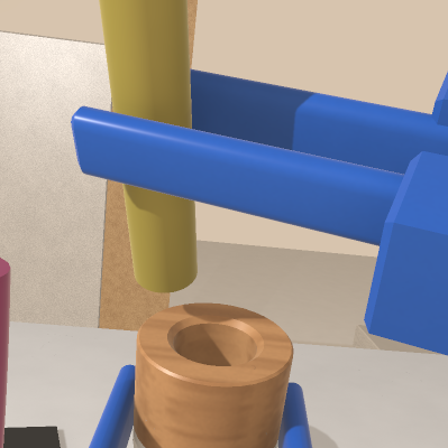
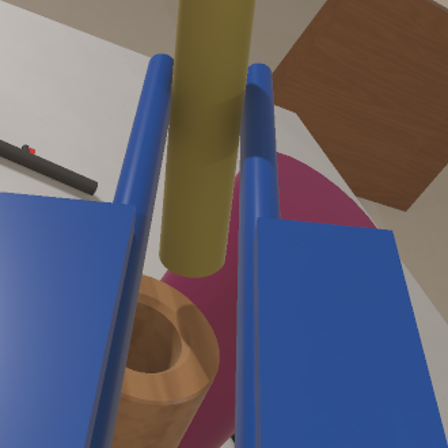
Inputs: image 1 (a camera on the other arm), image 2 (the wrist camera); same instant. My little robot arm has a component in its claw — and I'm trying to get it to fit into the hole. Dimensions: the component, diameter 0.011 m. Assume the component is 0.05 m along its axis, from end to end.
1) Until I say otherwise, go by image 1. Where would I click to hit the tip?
[165, 271]
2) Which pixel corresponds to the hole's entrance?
[215, 339]
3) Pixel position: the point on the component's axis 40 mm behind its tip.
[146, 40]
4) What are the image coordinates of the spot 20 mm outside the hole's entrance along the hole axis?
[227, 228]
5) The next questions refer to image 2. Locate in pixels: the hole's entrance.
[141, 330]
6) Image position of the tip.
[192, 255]
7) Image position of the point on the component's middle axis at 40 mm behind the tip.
[213, 34]
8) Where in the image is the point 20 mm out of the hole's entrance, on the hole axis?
[187, 233]
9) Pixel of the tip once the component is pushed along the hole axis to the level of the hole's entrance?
[175, 288]
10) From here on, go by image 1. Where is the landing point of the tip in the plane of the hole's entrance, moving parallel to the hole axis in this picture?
[163, 309]
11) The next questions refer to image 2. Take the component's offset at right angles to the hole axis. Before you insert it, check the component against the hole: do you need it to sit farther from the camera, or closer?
Closer
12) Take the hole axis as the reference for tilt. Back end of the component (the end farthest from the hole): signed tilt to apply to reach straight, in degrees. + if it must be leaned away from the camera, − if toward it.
4°
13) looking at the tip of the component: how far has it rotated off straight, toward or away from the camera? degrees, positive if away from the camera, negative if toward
+4°
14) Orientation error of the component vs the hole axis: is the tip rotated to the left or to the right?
Right
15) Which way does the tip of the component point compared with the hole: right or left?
Right
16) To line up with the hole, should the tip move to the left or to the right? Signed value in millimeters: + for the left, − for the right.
2.1
